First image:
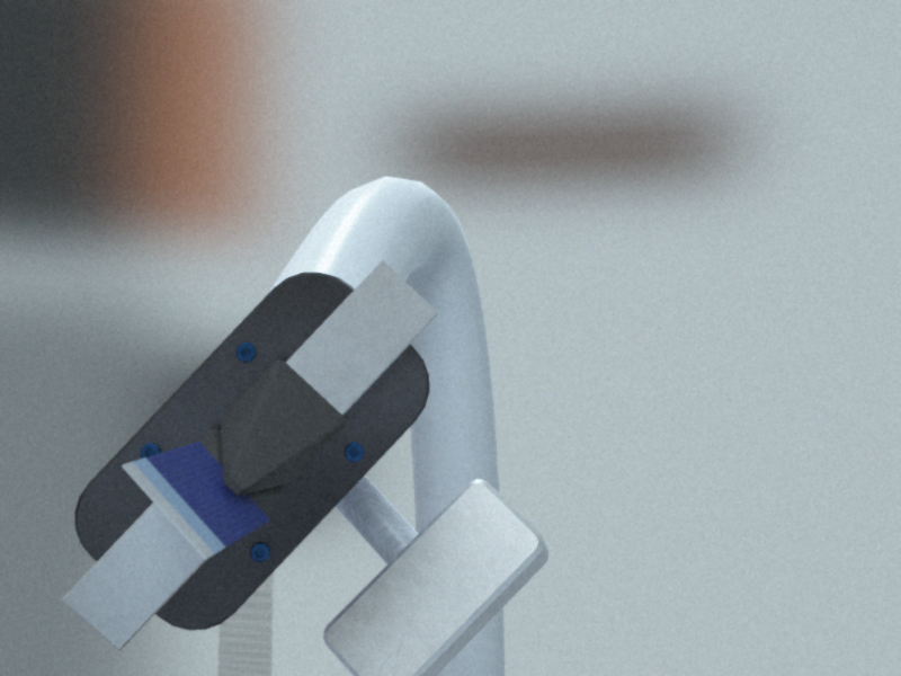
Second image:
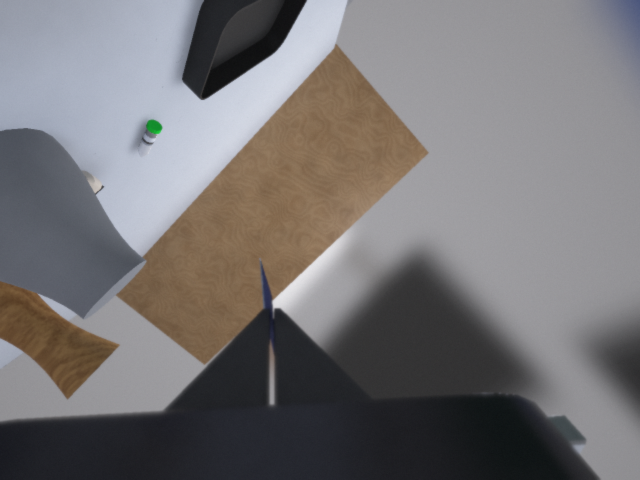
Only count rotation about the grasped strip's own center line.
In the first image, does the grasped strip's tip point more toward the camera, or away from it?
Toward
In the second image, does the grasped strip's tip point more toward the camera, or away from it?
Away
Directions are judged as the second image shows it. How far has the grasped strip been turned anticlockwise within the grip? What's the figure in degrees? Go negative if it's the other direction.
3.8
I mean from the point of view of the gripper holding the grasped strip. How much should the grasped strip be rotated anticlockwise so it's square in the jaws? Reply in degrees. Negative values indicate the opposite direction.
-3.8
